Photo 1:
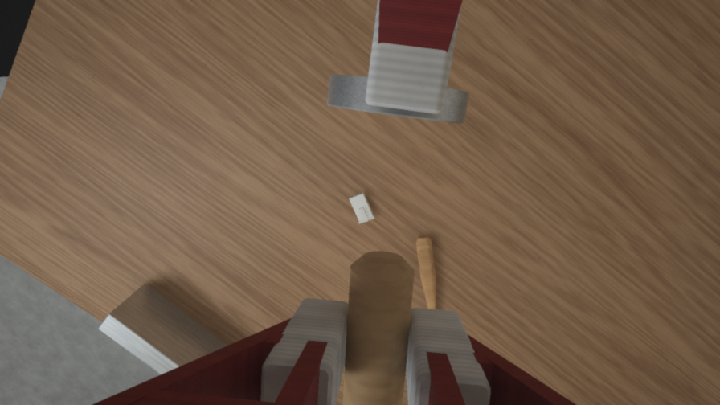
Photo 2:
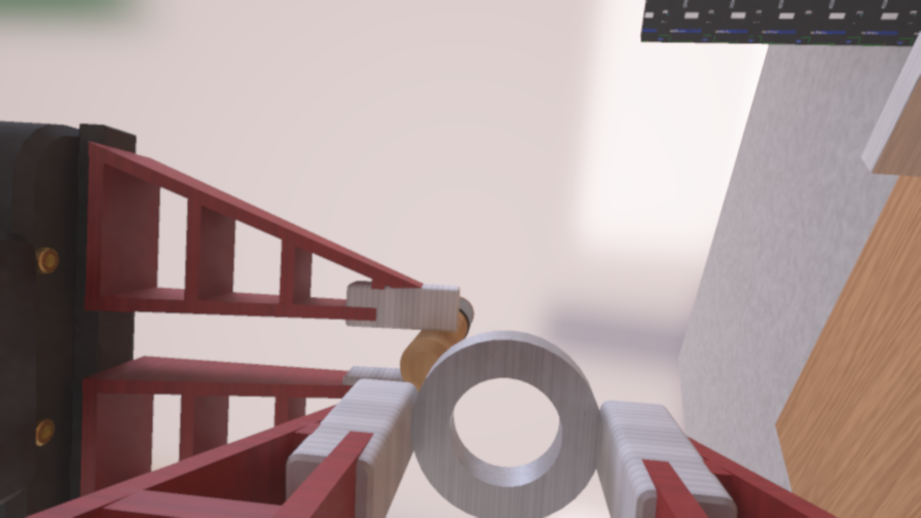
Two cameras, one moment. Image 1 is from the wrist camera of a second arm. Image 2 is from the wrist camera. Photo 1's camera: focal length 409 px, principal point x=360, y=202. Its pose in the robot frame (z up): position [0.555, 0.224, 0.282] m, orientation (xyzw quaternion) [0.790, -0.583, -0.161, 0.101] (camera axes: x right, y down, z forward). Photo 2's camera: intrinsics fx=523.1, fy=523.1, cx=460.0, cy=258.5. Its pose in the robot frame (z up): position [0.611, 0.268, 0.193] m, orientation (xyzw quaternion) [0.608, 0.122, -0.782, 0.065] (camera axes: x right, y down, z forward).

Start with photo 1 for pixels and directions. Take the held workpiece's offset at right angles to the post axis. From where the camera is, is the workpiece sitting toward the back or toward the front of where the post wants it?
back
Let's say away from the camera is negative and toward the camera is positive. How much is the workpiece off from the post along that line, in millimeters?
-15.4 mm
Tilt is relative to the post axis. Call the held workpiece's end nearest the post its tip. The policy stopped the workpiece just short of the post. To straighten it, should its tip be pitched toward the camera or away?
Its tip should be pitched toward the camera.
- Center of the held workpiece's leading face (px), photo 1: x=394, y=114
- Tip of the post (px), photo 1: x=383, y=257
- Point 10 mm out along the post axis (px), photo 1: x=387, y=198
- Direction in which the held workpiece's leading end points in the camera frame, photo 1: [-0.13, 0.96, 0.23]
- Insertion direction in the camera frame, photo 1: [-0.06, 0.98, 0.20]
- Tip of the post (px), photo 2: x=425, y=368
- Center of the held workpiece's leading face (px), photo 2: x=505, y=416
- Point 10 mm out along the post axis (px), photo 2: x=417, y=382
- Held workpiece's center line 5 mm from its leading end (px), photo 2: x=505, y=431
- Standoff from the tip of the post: 23.8 mm
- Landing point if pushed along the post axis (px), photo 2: x=504, y=375
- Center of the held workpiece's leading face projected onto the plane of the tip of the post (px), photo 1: x=386, y=233
